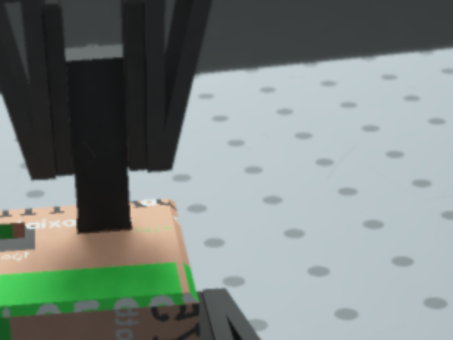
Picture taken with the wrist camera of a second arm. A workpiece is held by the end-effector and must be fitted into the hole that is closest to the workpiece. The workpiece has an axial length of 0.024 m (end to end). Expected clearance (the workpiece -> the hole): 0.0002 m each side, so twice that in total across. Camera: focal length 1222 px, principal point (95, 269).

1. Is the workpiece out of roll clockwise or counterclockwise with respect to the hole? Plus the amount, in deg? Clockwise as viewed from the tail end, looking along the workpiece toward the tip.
0°

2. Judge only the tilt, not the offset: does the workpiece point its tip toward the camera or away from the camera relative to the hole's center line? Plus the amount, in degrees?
0°
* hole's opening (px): (104, 224)
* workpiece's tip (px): (104, 223)
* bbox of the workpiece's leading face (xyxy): [77, 214, 131, 232]
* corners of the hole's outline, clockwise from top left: (75, 218), (130, 214), (133, 230), (76, 234)
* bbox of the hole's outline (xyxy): [75, 214, 133, 234]
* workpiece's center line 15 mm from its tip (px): (97, 117)
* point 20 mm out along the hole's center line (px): (95, 81)
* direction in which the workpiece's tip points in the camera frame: [0.06, 0.88, 0.46]
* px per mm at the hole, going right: 7.5
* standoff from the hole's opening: 0.02 cm
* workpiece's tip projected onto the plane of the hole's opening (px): (104, 224)
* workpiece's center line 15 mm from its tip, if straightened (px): (97, 117)
